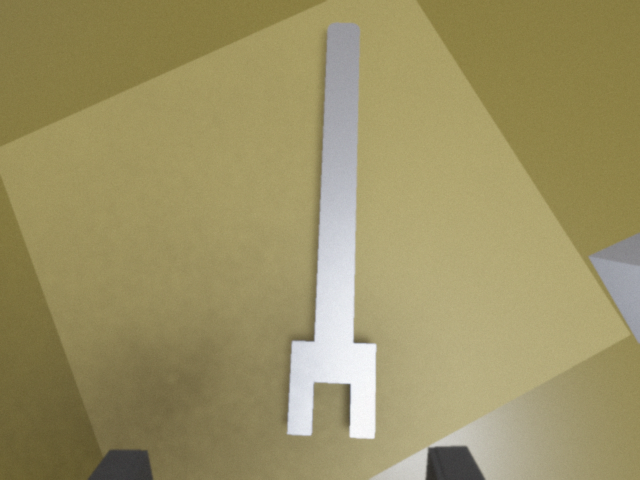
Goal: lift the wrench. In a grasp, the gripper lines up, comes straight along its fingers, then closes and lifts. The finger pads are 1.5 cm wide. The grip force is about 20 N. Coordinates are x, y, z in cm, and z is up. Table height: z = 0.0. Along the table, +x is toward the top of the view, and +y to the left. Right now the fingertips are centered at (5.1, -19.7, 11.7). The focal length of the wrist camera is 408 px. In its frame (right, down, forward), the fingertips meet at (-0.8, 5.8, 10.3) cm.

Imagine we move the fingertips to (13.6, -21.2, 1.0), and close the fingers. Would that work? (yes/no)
yes

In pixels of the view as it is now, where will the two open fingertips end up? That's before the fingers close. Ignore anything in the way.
(272, 233) and (397, 231)

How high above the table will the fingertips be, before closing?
1.0 cm

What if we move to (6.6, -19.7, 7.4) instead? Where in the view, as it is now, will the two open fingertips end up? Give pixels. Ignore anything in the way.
(205, 382) and (394, 379)
